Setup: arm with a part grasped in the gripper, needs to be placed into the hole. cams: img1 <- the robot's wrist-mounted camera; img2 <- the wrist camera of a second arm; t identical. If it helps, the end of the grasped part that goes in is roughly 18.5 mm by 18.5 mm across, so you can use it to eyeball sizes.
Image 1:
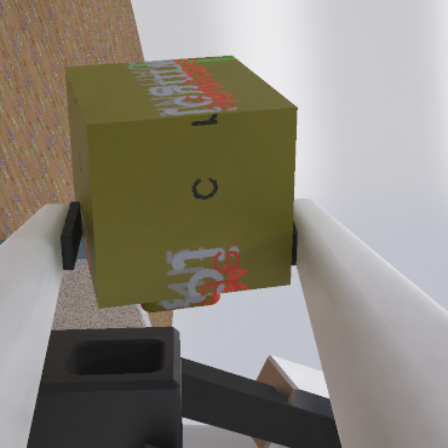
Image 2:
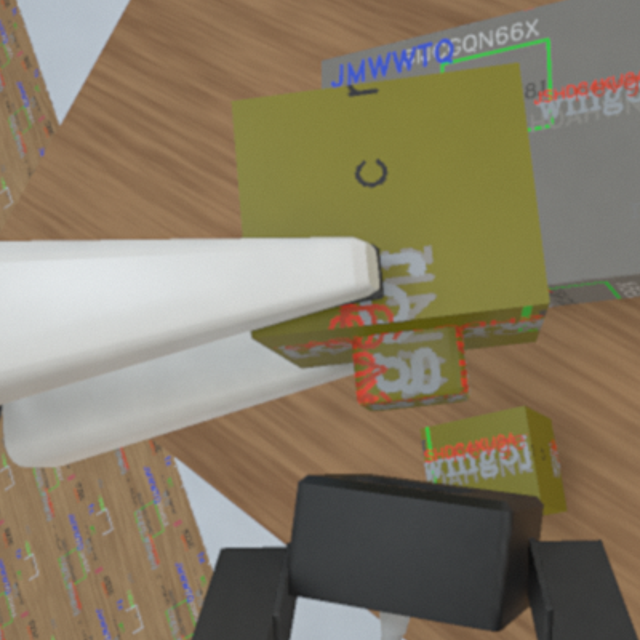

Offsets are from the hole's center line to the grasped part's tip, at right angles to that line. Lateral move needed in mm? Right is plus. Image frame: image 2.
1 mm

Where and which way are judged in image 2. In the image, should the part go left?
No

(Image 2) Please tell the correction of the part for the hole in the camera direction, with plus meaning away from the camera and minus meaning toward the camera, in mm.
+14 mm

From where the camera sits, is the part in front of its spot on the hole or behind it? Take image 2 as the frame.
in front

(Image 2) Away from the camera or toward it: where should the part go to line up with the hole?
Away from it

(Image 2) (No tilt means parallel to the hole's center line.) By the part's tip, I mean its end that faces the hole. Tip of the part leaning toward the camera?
Yes

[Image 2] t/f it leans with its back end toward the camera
false

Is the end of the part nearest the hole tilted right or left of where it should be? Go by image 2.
right

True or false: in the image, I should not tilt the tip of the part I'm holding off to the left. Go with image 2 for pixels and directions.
False

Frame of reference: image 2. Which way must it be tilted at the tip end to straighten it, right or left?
left
